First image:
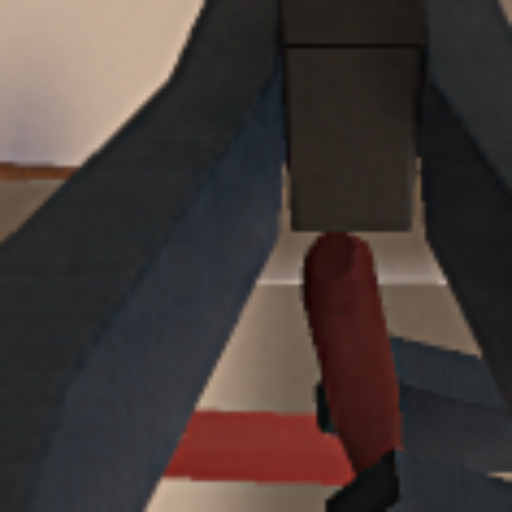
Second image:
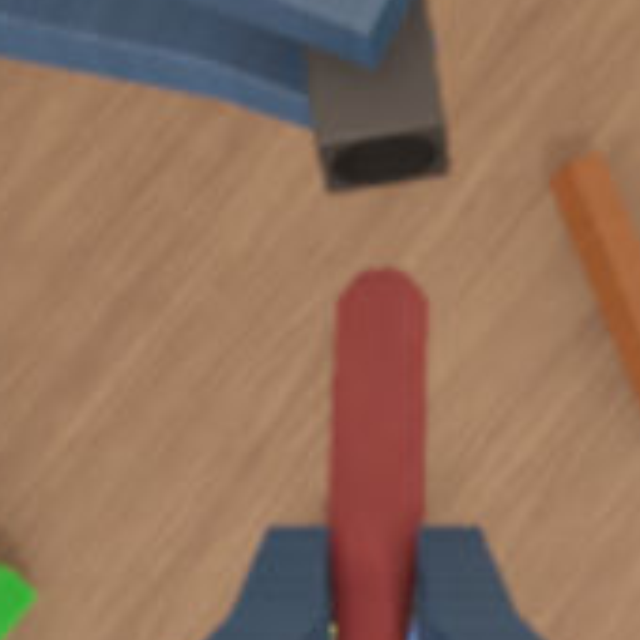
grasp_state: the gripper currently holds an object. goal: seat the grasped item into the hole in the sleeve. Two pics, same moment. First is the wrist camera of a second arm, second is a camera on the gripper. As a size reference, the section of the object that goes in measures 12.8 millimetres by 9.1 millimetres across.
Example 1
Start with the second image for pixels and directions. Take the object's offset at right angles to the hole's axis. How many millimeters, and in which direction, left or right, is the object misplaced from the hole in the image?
2.4 mm, left
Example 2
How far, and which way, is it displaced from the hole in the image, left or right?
2.4 mm left
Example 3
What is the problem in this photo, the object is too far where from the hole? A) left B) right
A
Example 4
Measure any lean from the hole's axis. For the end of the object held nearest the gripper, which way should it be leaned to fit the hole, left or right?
right
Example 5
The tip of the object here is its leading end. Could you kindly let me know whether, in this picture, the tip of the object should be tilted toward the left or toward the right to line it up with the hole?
The tip should be tilted toward the left.
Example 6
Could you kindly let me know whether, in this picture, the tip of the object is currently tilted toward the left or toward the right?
The tip is tilted toward the right.
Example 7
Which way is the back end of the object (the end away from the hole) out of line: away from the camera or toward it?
Toward it
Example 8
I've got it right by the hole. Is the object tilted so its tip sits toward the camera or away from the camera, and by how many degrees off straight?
Tip away from the camera, 7°
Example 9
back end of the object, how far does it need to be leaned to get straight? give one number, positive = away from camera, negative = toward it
+7°
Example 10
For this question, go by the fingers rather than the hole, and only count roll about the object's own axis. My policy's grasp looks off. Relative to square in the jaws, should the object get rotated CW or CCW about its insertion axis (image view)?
CW
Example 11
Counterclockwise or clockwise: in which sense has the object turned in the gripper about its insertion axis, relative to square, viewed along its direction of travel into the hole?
Counterclockwise
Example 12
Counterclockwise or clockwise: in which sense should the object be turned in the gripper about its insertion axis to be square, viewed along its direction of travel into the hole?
Clockwise
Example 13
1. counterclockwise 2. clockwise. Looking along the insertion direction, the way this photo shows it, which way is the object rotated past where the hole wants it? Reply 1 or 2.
1
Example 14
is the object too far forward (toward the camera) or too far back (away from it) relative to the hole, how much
too far back, 2.5 mm
